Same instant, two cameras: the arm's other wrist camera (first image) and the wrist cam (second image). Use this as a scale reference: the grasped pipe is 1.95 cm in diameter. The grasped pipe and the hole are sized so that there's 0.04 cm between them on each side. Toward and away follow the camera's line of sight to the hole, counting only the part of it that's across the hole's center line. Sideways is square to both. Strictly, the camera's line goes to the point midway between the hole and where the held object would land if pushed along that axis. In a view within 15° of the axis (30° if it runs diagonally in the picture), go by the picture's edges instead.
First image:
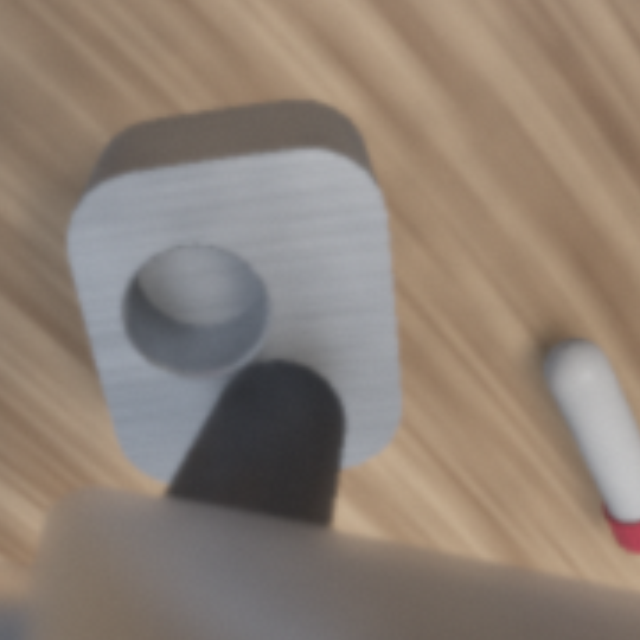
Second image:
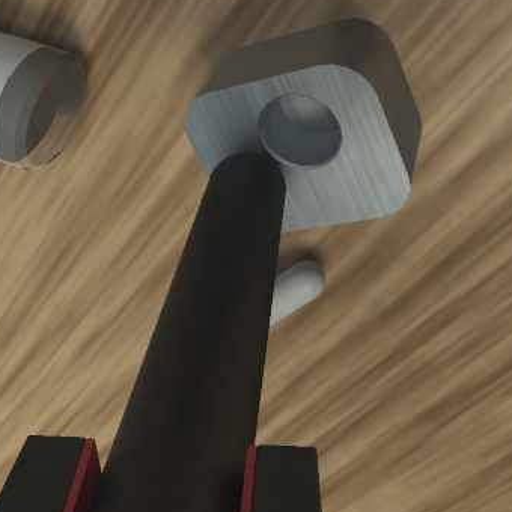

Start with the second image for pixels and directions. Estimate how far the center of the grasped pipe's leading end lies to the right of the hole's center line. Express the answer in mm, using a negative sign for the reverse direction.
-5.1

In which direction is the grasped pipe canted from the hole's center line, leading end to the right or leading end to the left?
Left

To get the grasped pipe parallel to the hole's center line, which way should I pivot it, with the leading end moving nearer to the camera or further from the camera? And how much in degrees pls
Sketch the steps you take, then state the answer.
Leading end at [247, 188]
50 mm back along its center line: [215, 319]
If it were straight, that would be at [158, 352]
The difference has a component of 46.4 px nearer to the camera
At about 3.61 px/mm, that's 46.4 / 3.61 = 12.9 mm
Its rear end leans asin(12.9 / 50) = 15° that way, so its leading end points further from the camera
So: 15 degrees nearer

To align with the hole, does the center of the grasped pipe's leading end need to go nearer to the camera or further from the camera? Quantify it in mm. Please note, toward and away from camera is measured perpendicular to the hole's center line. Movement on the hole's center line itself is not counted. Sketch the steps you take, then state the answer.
The second image: leading end at [247, 188], hole at [299, 132]
The first image: leading end at [279, 424], hole at [196, 313]
Let g be the gap along the axis, d the offset away from the second image's camera, and s the offset to the right in the second image
s ≈ -5.1 mm
In the second image it looks 18.1 mm out along the axis: 0.59 g + 0.8 d + 0.02 s = 18.1
In the first image it looks 13.9 mm across the axis (right is positive): 0.87 d + 0.49 s = 13.9
Solving: g = 5.3 mm, d = 18.8 mm
So: 18.8 mm nearer

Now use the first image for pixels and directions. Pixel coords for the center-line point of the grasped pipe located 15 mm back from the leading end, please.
[267, 459]

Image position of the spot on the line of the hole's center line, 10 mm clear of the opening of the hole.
[192, 347]

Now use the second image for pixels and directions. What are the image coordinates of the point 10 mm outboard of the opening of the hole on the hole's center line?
[288, 155]

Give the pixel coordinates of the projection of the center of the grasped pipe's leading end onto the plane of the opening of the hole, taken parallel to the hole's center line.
[253, 176]

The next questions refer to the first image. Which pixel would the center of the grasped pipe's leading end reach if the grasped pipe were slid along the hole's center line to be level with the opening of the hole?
[279, 405]
